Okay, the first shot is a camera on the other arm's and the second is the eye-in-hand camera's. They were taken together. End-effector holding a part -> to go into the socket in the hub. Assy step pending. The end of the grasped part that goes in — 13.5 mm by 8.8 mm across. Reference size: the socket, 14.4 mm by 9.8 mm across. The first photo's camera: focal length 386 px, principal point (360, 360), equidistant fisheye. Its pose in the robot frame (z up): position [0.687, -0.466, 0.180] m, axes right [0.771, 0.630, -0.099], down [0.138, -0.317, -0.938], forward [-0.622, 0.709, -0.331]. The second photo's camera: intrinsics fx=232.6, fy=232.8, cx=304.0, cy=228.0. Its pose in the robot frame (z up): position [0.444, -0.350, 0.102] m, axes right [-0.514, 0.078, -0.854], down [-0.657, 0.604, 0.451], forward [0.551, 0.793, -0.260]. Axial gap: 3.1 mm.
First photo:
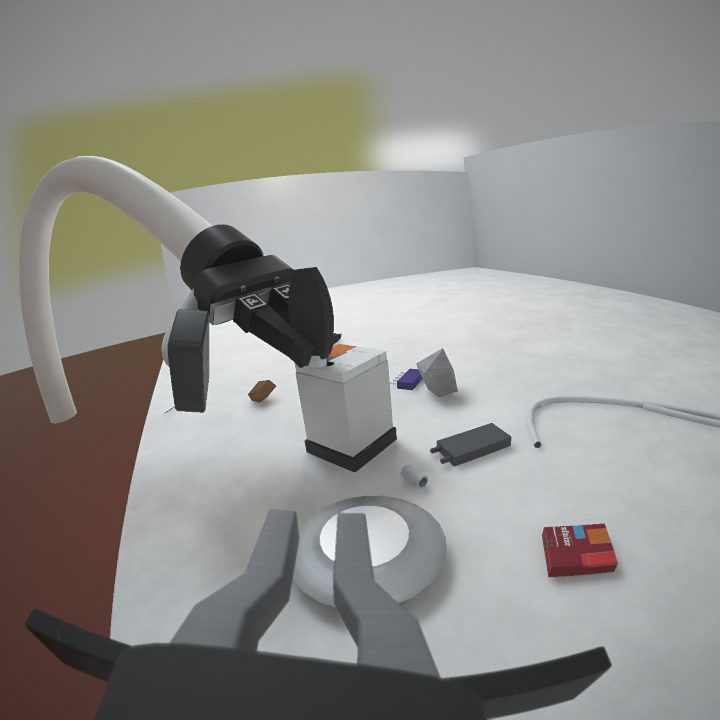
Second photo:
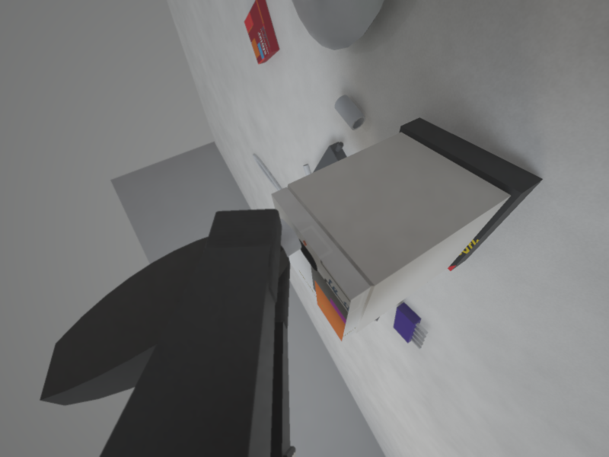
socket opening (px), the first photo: (325, 363)
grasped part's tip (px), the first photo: (317, 365)
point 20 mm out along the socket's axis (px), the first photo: (322, 338)
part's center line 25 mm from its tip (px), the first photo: (313, 332)
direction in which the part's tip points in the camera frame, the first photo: [0.10, 0.96, 0.27]
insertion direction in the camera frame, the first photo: [0.10, 0.94, 0.33]
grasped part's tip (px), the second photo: (290, 232)
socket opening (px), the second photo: (306, 254)
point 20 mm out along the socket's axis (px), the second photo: (257, 281)
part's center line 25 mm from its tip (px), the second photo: (222, 274)
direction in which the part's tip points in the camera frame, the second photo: [0.83, -0.51, 0.25]
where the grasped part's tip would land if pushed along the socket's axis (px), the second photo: (298, 228)
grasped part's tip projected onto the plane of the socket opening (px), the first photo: (318, 369)

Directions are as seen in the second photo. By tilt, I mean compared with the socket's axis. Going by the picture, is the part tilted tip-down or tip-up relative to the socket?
tip-up

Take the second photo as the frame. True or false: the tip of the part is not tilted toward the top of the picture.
False

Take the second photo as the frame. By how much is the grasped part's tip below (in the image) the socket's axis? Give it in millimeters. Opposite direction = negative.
-9.4

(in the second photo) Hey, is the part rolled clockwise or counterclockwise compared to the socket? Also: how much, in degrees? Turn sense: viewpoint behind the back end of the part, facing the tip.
12° counterclockwise

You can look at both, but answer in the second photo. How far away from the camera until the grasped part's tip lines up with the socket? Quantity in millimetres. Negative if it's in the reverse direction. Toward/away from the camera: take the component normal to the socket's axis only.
8.0

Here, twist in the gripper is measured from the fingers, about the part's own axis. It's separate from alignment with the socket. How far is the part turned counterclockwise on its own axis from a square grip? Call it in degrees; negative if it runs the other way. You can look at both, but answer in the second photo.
12

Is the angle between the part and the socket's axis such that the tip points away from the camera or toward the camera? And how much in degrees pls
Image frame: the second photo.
1° toward
